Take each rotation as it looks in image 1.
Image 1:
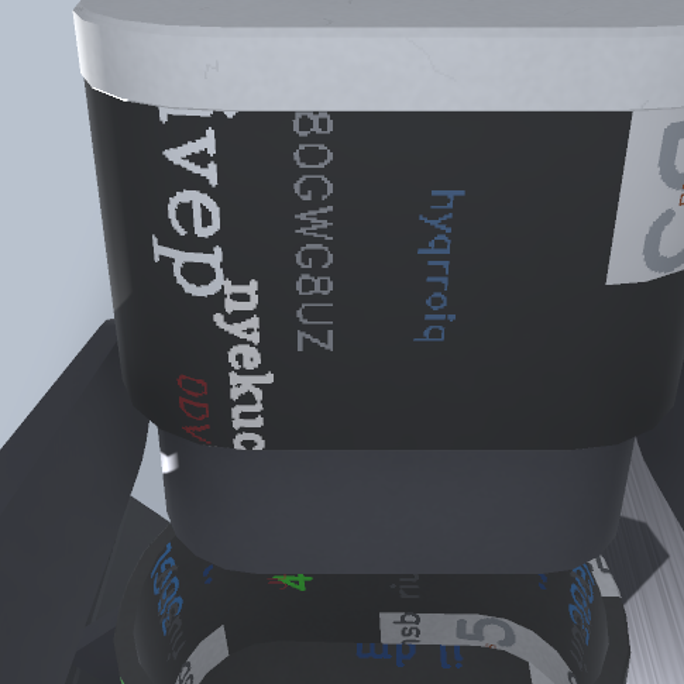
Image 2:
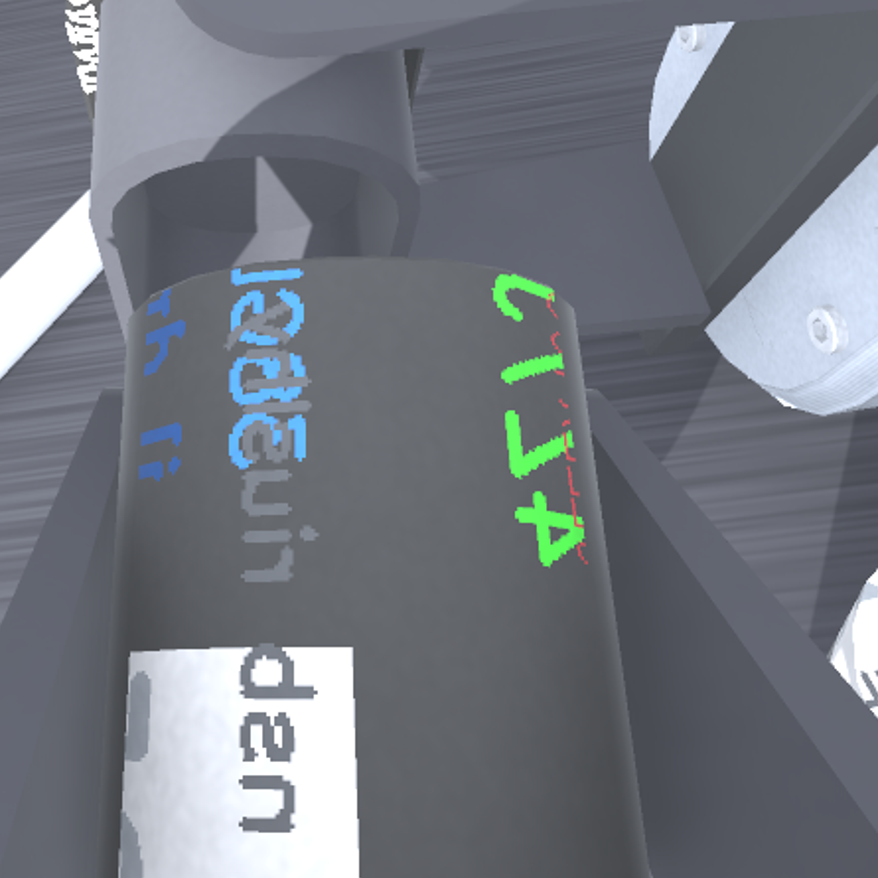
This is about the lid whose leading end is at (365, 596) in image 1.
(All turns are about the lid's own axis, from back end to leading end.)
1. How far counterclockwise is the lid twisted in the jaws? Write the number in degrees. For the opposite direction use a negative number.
-4
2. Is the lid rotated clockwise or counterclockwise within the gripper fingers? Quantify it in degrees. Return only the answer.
clockwise, 4 degrees
